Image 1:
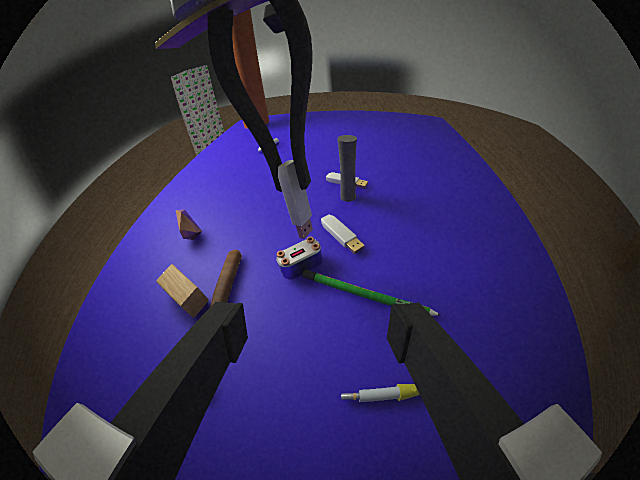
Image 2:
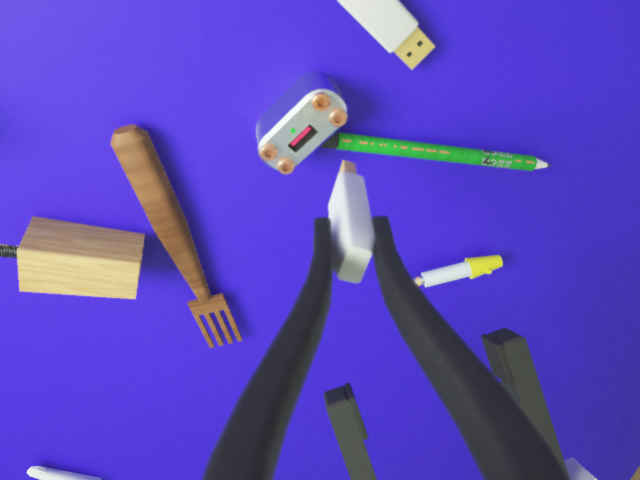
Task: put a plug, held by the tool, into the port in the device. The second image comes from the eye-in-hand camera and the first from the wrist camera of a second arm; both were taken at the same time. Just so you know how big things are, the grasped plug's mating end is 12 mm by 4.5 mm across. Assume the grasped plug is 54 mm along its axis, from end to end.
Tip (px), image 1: [306, 233]
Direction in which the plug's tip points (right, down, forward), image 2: [-0.01, -0.54, 0.84]
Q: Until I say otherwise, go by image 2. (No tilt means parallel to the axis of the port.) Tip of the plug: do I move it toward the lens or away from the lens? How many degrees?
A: Toward the lens, 9°
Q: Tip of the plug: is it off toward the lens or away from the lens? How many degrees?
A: Away from the lens, 9°
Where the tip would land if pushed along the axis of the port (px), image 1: [310, 256]
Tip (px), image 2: [344, 176]
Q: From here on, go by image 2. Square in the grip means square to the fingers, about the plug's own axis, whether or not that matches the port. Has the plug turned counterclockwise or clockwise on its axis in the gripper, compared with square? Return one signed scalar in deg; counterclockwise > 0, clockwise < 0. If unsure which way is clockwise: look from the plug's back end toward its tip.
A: -17
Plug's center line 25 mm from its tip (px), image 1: [297, 203]
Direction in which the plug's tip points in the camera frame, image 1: [0.19, 0.78, 0.60]
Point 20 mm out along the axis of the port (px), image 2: [309, 166]
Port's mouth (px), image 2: [302, 138]
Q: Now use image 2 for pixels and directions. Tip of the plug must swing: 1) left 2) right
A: 1
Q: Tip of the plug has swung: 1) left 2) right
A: 2
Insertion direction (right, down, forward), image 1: [0.08, 0.68, 0.73]
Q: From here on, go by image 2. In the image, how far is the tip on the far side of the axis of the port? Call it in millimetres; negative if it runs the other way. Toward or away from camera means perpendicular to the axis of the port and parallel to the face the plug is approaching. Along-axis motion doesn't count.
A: 4.5
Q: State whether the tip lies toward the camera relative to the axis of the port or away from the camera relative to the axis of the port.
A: Away
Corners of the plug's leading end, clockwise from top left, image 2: [343, 159], [355, 162], [345, 192], [333, 189]
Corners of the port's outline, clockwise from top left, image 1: [289, 254], [302, 248], [305, 251], [292, 258]
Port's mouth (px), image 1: [297, 253]
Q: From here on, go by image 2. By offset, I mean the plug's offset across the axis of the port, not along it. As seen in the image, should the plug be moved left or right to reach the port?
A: Left
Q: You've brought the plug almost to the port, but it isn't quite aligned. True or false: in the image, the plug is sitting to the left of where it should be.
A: False
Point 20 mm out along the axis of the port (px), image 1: [293, 236]
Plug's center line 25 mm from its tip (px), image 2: [348, 211]
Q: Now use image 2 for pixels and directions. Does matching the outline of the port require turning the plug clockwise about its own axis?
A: Yes
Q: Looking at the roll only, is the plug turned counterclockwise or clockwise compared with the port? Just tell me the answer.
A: Counterclockwise
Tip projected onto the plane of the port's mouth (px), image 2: [331, 140]
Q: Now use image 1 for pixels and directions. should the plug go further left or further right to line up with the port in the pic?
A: further left
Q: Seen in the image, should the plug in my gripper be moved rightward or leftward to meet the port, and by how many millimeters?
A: Leftward, 9.6 mm
